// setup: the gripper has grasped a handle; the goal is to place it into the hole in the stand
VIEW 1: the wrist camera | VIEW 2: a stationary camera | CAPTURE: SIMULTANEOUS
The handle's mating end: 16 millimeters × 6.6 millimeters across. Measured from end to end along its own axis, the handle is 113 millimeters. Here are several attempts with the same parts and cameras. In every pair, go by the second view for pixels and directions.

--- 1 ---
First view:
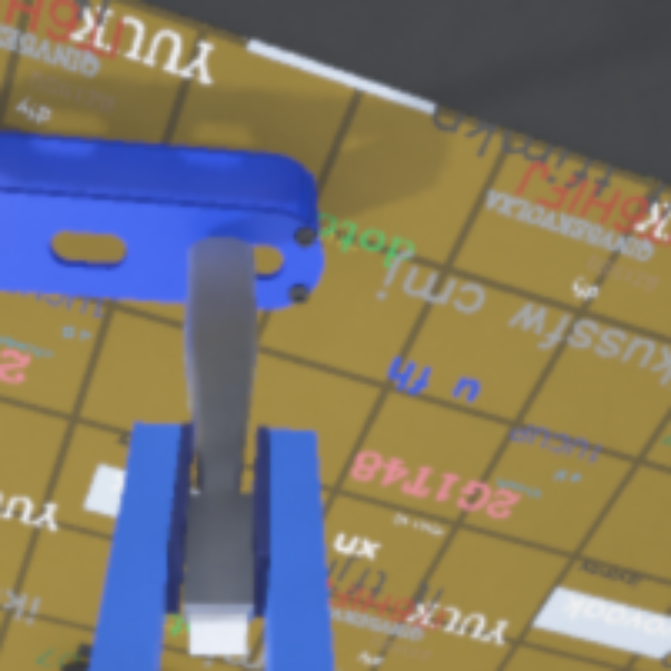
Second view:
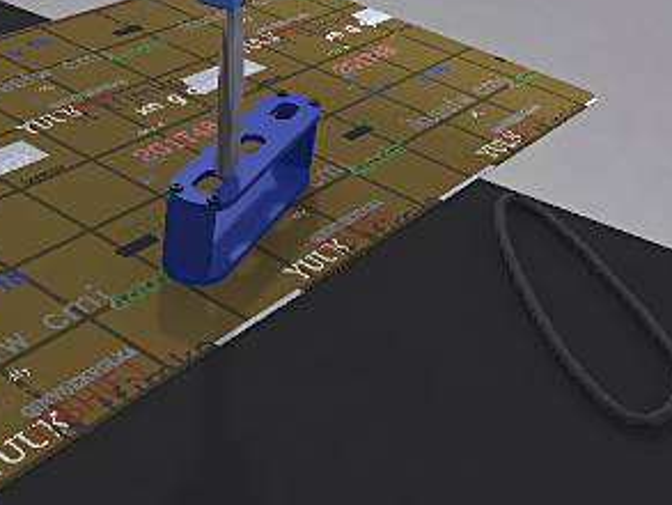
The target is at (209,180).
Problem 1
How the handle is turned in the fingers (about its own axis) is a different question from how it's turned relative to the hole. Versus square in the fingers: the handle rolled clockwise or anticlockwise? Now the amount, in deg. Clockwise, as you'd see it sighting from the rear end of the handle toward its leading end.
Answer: 1° anticlockwise
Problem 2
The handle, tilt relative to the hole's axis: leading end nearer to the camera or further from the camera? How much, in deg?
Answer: 1° further
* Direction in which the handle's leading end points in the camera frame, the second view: [-0.06, 0.82, 0.58]

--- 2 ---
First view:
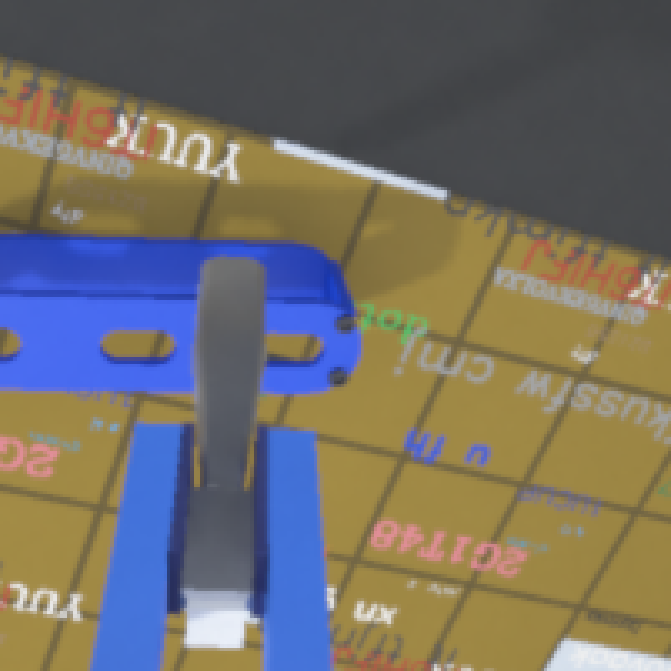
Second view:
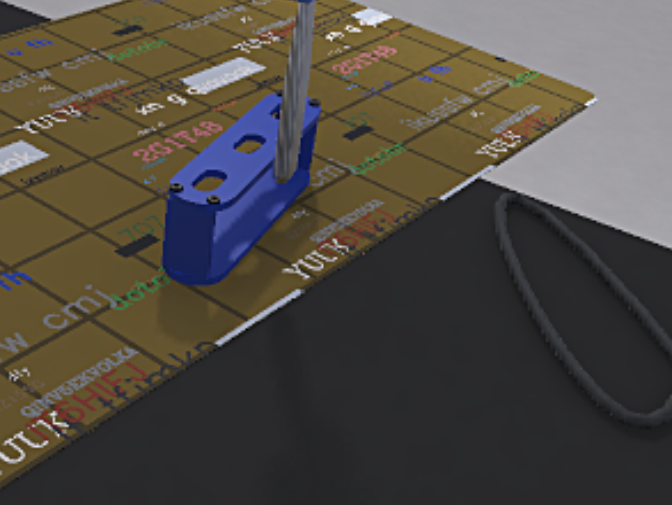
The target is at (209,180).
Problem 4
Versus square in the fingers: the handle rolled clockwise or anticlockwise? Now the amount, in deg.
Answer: 0°
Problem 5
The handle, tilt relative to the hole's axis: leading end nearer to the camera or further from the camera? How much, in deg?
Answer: 6° nearer
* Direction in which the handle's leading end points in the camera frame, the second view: [-0.11, 0.87, 0.48]
